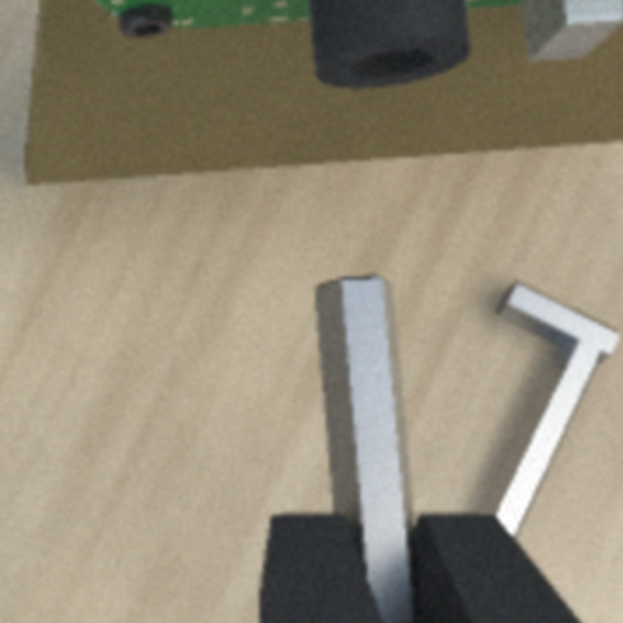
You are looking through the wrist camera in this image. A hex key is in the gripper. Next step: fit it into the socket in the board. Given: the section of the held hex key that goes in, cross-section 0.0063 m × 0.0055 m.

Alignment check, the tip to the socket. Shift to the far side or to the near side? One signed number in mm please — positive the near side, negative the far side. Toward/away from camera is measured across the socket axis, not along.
0
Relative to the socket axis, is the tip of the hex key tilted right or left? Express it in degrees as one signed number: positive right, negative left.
1
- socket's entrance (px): (392, 63)
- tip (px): (352, 282)
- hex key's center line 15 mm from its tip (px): (369, 469)
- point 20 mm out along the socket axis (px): (418, 310)
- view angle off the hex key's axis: 80°
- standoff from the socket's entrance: 17 mm
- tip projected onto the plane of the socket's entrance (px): (331, 74)
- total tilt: 1°
